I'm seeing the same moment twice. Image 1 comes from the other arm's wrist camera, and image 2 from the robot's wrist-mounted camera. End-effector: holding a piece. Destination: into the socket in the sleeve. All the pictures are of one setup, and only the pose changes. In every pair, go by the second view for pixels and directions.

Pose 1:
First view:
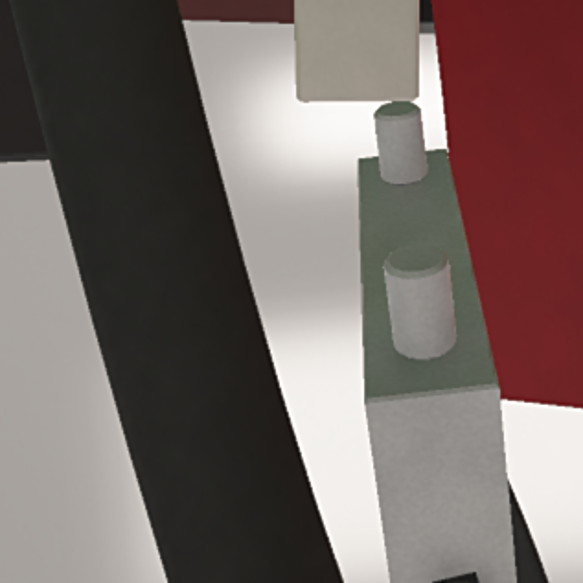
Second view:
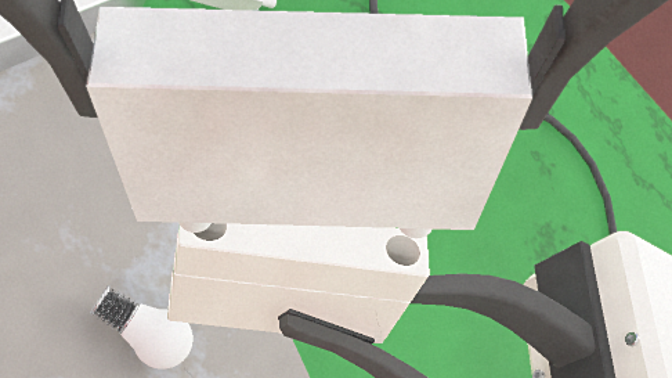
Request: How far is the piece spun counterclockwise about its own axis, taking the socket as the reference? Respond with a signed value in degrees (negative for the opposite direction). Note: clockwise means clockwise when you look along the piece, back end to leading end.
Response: 0
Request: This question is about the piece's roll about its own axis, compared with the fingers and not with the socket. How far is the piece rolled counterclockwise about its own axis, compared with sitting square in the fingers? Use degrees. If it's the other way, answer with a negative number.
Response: 0
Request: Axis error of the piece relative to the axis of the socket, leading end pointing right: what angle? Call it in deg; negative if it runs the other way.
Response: 9
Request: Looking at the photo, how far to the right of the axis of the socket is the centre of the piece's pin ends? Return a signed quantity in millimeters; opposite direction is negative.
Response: -1.9
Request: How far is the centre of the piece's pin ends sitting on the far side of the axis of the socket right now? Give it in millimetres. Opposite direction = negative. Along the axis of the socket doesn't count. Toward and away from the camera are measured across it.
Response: -7.2
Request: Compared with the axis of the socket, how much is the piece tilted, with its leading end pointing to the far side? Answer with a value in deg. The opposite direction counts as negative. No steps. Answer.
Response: 9
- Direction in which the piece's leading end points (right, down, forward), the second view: [-0.01, 0.40, 0.91]

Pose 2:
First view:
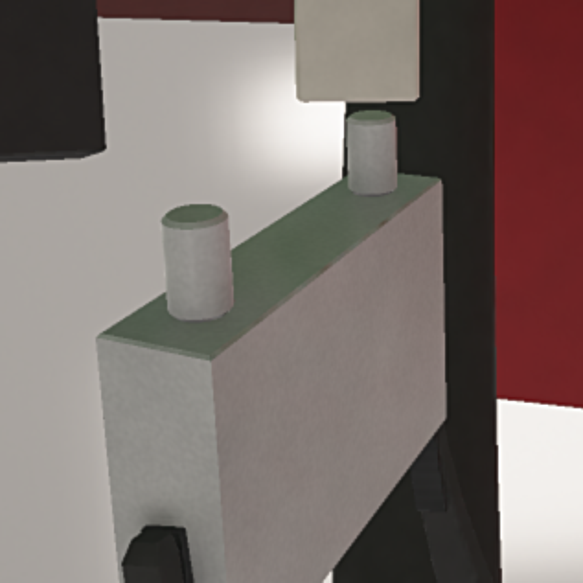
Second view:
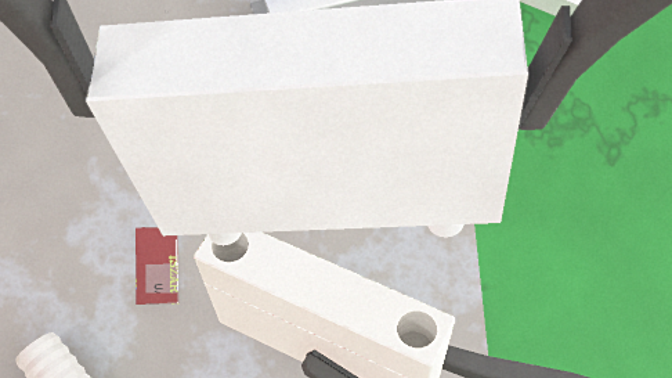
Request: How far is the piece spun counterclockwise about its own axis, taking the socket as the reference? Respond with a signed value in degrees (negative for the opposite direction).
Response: 26
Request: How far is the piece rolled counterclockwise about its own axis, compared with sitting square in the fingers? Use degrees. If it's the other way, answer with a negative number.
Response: 0
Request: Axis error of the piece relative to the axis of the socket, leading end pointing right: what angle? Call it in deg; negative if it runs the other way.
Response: 4
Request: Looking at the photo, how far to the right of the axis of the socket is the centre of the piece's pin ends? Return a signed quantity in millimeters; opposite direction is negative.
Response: 3.8
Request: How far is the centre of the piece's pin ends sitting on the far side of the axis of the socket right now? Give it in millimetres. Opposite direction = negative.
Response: 7.5
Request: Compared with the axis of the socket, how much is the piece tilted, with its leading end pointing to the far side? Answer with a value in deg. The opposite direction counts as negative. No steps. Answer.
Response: -1
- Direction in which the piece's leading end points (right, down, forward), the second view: [0.13, 0.44, 0.89]

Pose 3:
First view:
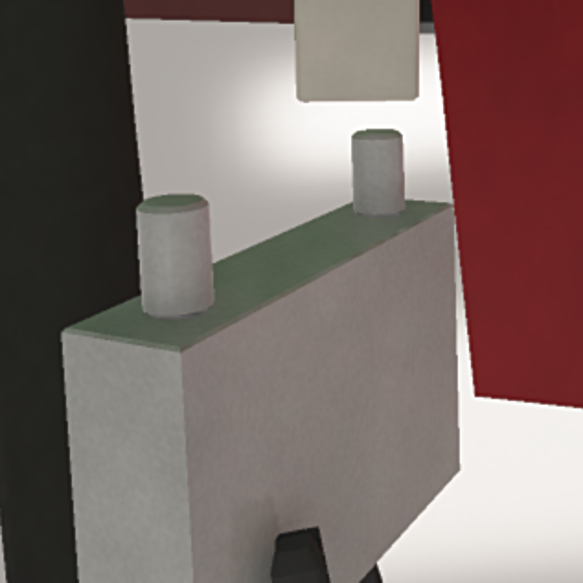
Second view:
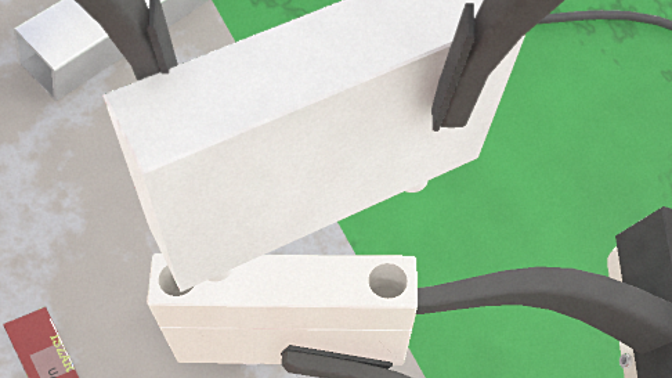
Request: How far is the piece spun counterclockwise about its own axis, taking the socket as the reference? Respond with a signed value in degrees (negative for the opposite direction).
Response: 29
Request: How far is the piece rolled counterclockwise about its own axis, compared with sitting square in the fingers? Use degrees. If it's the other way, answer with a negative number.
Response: 29
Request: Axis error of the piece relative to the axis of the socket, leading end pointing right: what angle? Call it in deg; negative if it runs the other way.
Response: -3
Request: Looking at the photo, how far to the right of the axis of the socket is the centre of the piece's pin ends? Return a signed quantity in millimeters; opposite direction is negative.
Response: 8.4
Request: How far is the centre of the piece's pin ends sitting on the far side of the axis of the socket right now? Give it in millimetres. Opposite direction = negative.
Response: 7.7
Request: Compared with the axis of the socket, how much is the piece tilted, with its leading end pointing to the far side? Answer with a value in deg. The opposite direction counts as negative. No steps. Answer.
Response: 2
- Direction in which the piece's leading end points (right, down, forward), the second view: [-0.01, 0.40, 0.91]

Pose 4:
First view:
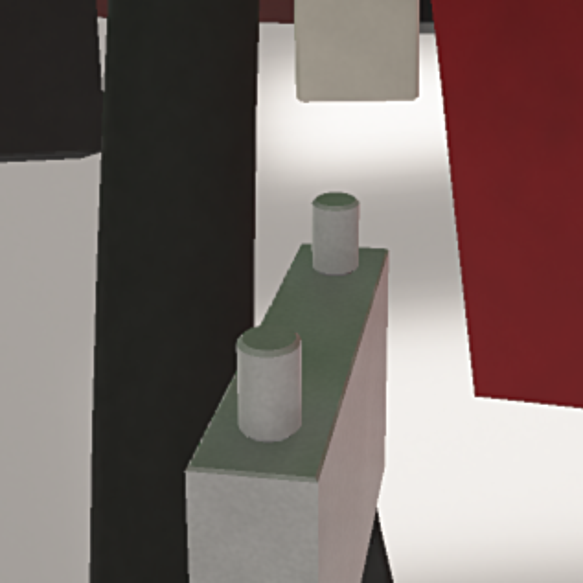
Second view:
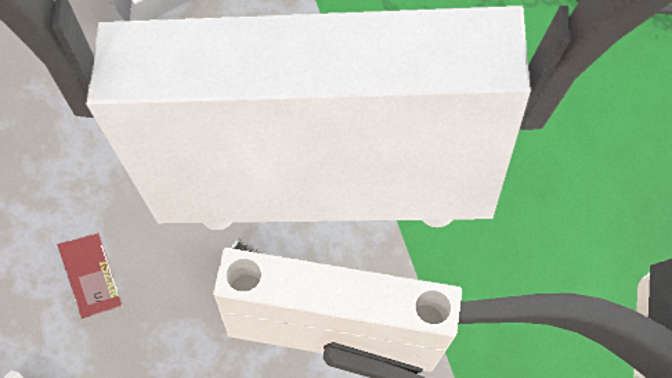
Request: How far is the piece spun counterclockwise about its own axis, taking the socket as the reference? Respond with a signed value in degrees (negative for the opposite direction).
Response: 9
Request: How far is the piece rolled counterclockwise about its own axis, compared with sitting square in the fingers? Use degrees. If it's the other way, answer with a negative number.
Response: 0
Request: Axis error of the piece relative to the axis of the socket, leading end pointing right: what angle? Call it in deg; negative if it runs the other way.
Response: 5
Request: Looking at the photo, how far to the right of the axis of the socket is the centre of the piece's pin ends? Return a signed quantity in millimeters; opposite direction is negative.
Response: -4.1
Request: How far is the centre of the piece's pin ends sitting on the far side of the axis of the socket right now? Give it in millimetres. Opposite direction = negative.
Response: 7.6
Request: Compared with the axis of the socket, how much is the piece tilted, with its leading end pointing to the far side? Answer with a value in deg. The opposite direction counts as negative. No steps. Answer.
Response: -2
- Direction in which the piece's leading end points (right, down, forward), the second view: [0.09, 0.36, 0.93]
